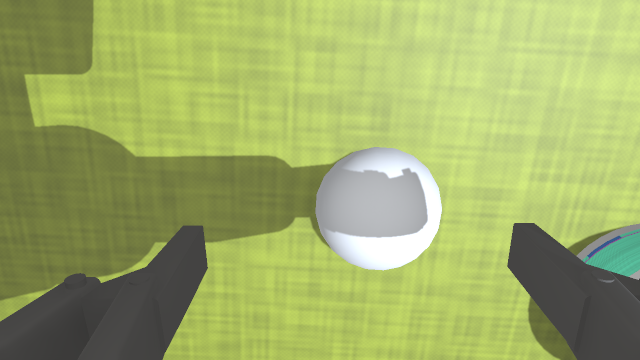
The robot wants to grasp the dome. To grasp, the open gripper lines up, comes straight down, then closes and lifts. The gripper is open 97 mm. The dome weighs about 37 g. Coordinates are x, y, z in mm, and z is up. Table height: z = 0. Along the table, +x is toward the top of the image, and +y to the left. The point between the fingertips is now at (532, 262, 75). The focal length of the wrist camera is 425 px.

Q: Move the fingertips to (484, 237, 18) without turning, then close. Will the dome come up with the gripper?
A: No.
